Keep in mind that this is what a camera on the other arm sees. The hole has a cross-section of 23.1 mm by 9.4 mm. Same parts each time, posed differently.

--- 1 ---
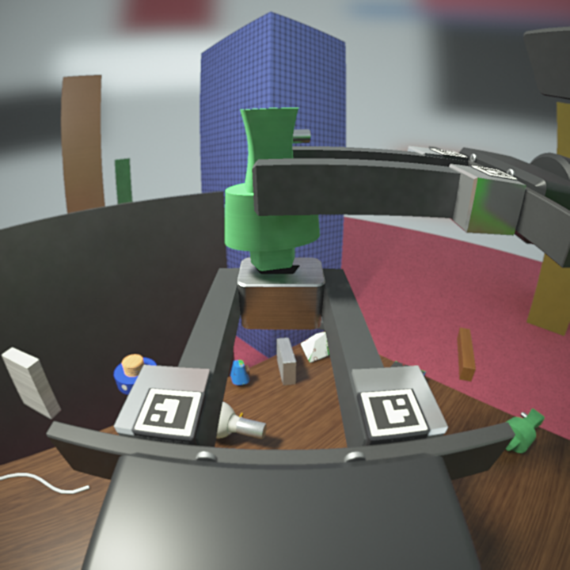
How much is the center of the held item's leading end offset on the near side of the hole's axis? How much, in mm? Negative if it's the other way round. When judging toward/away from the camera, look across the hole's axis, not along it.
-1.4
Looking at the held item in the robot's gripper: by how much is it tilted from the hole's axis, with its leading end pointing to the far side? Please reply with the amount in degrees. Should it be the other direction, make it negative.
0
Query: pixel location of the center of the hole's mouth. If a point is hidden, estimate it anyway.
(277, 269)
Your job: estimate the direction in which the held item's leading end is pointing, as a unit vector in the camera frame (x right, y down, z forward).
[0.02, 0.84, 0.54]

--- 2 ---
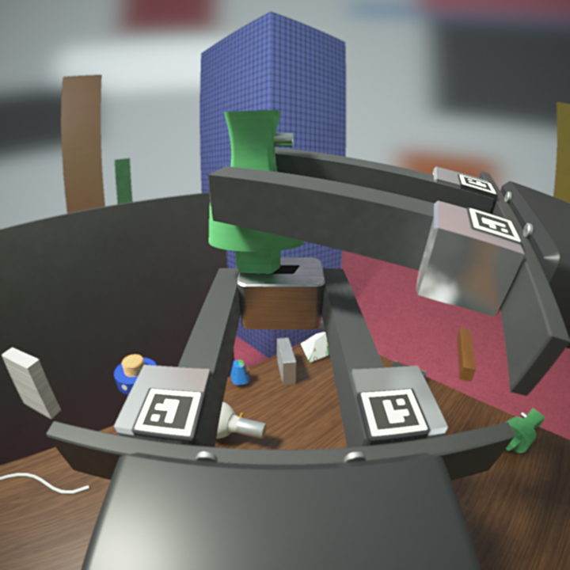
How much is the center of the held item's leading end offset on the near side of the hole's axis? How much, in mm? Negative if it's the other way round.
0.9
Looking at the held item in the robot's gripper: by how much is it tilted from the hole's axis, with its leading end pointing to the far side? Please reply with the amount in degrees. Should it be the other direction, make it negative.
-6
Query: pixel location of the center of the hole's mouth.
(277, 269)
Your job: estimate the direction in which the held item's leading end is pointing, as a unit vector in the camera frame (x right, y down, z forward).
[0.00, 0.89, 0.46]

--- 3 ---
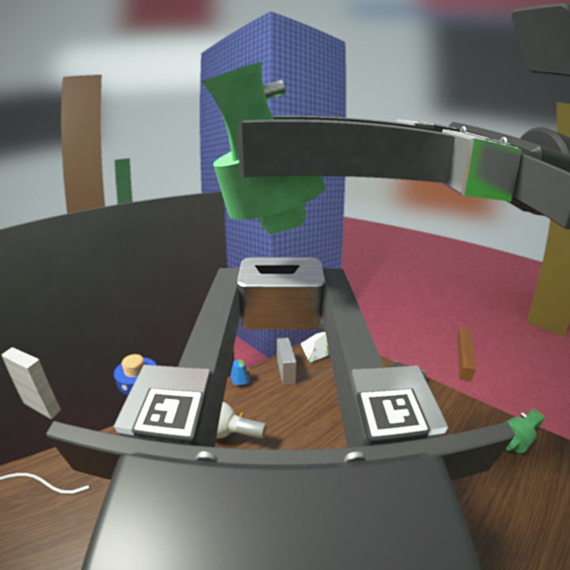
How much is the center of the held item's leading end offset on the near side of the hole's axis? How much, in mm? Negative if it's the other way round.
-3.6
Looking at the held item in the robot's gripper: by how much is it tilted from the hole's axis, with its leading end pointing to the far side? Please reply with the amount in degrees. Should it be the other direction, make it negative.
9
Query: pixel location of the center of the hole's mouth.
(277, 269)
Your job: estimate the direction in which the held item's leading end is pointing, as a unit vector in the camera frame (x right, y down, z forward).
[0.27, 0.72, 0.64]

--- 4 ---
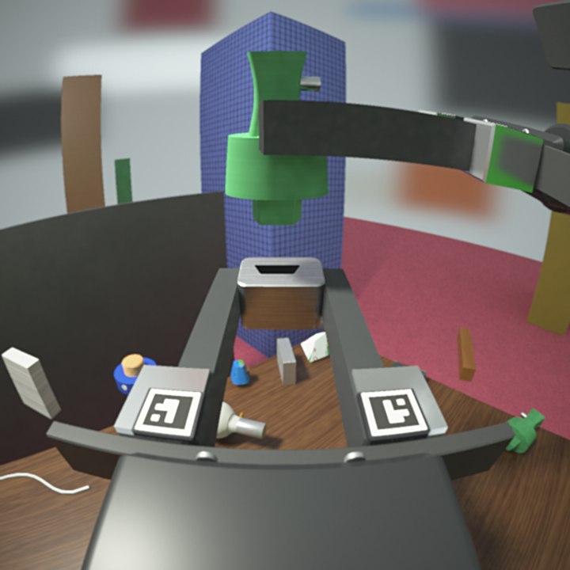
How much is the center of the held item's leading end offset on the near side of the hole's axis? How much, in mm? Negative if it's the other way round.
0.0
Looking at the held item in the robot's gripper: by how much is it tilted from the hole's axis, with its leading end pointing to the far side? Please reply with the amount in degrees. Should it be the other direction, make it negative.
0
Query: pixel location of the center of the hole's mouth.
(277, 269)
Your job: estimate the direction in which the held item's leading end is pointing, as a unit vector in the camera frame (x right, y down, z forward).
[-0.01, 0.84, 0.55]

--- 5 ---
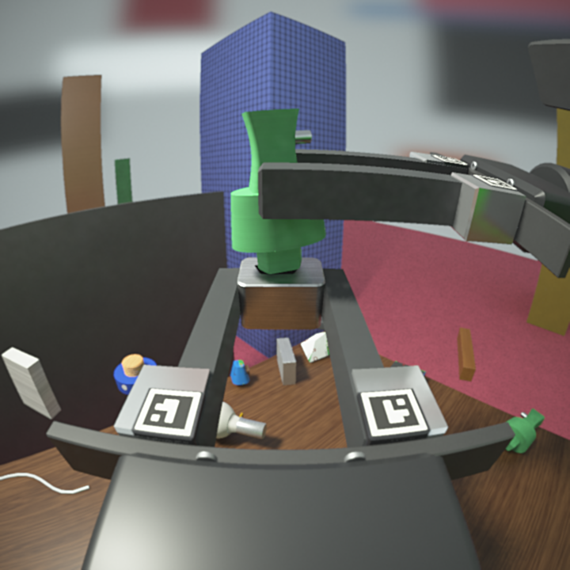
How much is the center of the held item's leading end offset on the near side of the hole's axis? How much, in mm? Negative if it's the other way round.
0.4
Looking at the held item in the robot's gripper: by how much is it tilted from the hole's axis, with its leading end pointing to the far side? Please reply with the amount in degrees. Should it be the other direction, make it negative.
-5
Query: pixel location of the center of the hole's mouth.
(277, 269)
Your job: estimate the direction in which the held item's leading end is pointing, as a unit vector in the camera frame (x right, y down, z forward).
[0.07, 0.88, 0.47]

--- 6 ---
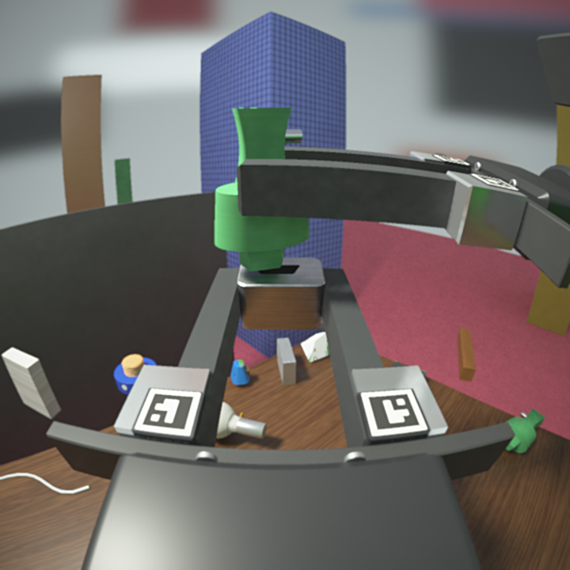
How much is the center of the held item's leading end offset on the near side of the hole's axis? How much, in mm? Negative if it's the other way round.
-0.6
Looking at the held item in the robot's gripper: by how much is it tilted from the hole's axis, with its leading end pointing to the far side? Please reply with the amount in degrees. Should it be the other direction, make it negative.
-1
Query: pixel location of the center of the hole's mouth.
(277, 269)
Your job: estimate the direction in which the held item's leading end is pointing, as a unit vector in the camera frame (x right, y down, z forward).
[-0.01, 0.84, 0.54]
